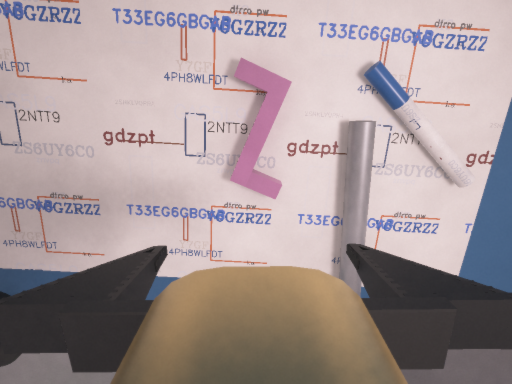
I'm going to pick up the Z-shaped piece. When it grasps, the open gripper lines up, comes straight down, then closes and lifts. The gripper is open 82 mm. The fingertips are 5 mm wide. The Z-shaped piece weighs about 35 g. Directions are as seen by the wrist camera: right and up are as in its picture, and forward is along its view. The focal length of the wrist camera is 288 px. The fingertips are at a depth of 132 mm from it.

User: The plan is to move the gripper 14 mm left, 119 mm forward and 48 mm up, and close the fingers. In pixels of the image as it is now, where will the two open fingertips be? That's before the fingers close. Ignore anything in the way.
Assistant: (192, 167) and (287, 166)

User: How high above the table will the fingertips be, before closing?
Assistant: 24 mm

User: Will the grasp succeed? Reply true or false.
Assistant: false

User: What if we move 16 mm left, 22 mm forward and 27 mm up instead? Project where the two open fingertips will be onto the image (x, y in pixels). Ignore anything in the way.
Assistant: (150, 191) and (303, 189)

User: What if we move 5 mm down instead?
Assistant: (167, 259) and (346, 258)

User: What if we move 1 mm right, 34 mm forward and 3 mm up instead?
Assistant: (187, 232) and (329, 231)

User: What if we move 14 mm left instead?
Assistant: (137, 250) and (316, 248)
